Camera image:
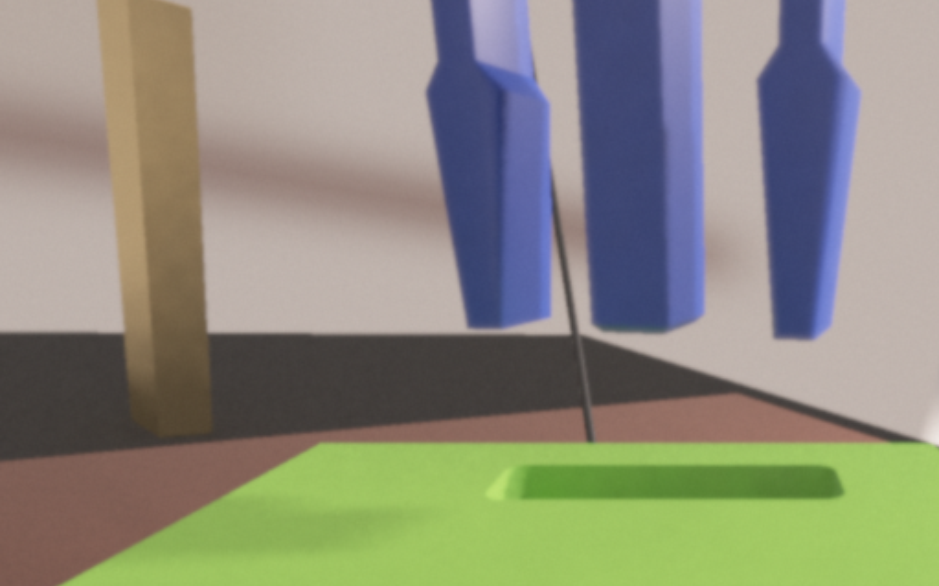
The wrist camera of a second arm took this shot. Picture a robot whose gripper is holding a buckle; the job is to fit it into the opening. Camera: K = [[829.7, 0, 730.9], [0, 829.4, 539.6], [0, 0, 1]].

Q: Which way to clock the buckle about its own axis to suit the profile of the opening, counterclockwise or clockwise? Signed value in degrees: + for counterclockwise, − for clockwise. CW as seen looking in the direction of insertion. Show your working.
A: Across its tip, its midline runs from [494, 322] to [823, 332]
Matched to the opening, that would run from [478, 327] to [824, 327]
So it's rolled about 14° clockwise
=> 14
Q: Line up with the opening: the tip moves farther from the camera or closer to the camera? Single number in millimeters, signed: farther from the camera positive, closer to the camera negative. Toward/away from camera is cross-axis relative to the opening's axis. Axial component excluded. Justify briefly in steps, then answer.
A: Tip at [651, 327], opening at [668, 480]
Gap along the axis ≈ 11.5 mm
Pushed straight in, it lands at [657, 503]
Its miss has a component of 22.6 px closer to the camera
Scale that way ≈ 4.41 px/mm
Offset = 22.6 / 4.41 = 5.1 mm
=> 5.1
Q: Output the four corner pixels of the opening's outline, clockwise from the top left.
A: [511, 464], [833, 464], [848, 499], [479, 499]
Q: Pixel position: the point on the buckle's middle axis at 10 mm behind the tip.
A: [645, 147]
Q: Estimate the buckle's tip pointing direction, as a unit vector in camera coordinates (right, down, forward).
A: [0.00, 0.93, 0.36]
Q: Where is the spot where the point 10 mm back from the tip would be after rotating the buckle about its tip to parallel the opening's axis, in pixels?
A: [645, 147]
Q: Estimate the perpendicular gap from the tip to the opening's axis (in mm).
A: 5.2
